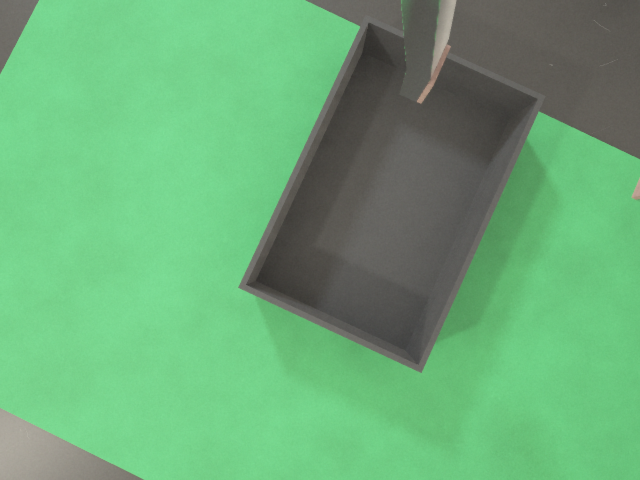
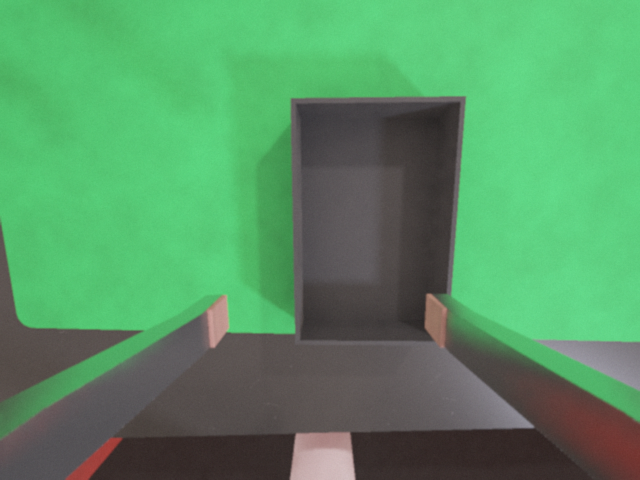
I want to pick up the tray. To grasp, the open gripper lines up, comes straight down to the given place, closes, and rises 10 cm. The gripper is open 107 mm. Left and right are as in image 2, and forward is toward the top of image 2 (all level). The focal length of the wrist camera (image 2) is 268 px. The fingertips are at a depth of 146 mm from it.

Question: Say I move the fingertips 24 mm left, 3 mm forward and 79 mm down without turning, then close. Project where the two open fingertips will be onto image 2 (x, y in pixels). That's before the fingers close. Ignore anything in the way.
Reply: [233, 268] and [361, 267]

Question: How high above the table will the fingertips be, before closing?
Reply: 49 mm

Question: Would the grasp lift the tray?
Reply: No.
